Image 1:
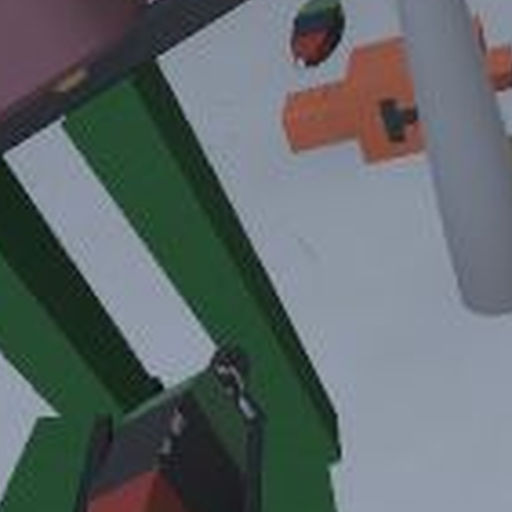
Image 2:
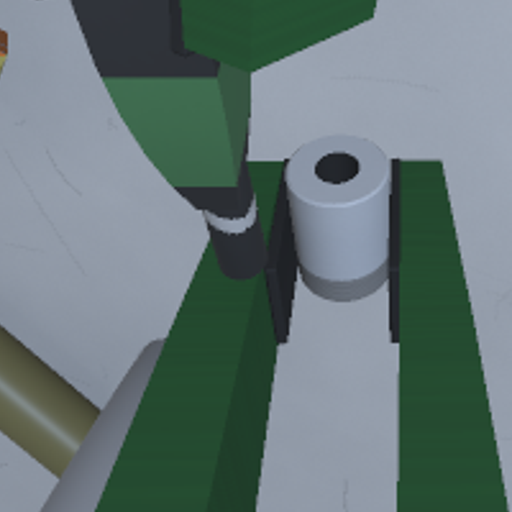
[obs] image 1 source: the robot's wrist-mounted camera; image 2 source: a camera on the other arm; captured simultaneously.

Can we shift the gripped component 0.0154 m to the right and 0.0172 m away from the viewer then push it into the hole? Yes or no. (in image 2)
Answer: No. Tilt the gripped component's tail end 6° away from the viewer, pivoting on its tip. Then make that move, and guide it straight in.
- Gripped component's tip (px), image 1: x=231, y=364
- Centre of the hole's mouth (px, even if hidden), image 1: x=236, y=484
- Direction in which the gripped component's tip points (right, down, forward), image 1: [0.08, -0.32, 0.94]
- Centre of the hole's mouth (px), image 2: x=337, y=167
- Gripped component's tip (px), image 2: x=243, y=260
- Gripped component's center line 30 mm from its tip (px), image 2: x=203, y=108
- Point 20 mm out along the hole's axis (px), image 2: x=328, y=66
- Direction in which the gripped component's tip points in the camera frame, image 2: [0.00, 0.69, 0.72]
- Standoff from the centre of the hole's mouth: 0.0020 m
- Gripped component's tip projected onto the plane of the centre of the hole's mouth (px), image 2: x=245, y=269
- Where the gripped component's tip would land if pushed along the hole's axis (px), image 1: x=231, y=359
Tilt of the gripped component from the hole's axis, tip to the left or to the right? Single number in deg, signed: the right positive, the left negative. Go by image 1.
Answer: 4
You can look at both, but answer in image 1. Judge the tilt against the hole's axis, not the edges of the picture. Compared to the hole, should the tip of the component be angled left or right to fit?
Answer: Left.
